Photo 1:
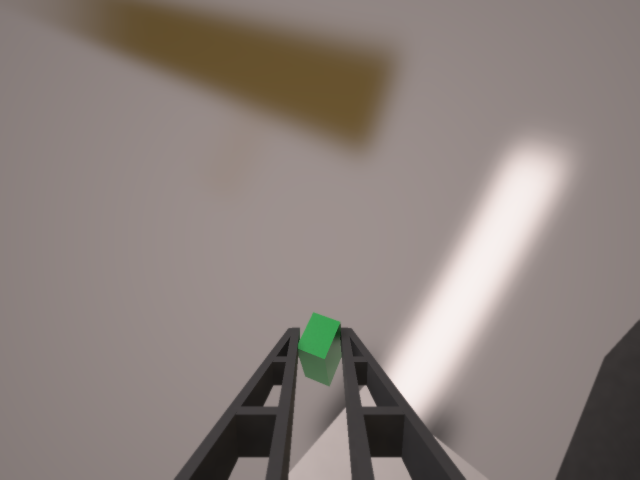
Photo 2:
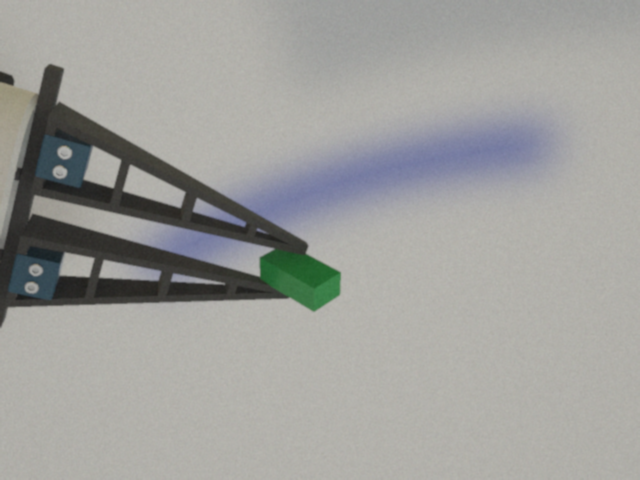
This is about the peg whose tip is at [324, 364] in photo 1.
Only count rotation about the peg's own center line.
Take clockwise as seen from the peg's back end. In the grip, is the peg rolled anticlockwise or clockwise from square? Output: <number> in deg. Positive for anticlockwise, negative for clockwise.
-23
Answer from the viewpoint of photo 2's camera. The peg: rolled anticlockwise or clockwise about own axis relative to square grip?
anticlockwise
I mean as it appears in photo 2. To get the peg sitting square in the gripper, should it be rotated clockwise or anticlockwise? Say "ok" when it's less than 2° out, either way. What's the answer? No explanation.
clockwise
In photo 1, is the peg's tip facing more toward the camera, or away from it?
away
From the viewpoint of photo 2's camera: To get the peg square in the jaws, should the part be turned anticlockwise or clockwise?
clockwise
